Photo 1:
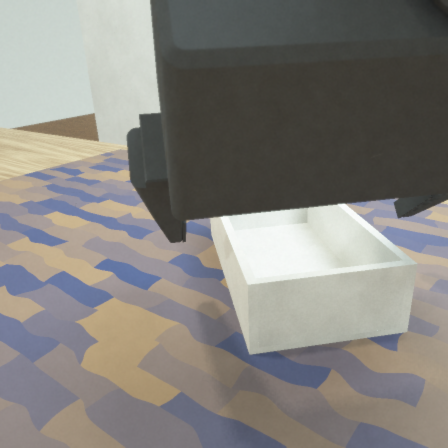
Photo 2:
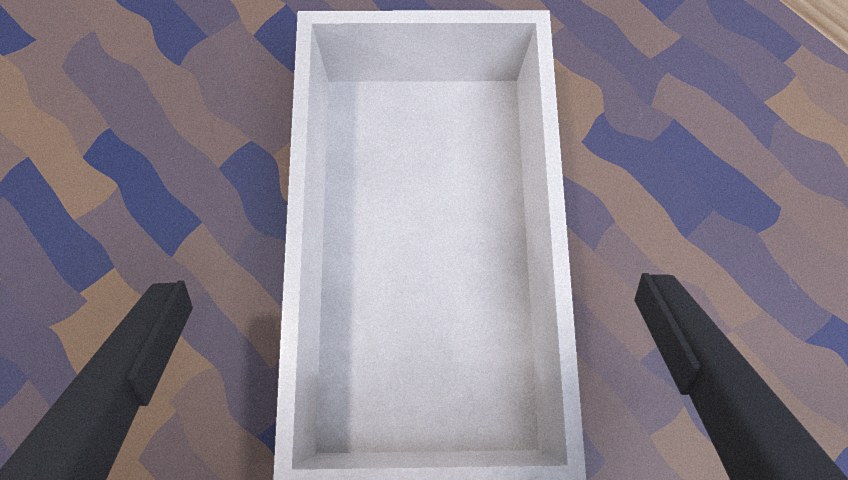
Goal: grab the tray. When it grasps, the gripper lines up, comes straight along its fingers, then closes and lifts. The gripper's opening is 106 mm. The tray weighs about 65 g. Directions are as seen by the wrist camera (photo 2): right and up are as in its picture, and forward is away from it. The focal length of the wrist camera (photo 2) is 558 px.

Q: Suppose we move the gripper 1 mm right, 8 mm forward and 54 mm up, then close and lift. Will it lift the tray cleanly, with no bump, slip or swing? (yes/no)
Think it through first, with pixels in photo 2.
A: Open fingertips: (206, 72) and (629, 68)
Their height above the table: 45 mm
Way in: clear.
Between the pads: nothing. They close 10 mm to the side of it.
Answer: no

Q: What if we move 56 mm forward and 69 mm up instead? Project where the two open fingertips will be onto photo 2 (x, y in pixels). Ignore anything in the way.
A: (259, 70) and (574, 67)

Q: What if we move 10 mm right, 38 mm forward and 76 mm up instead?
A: (276, 32) and (623, 29)
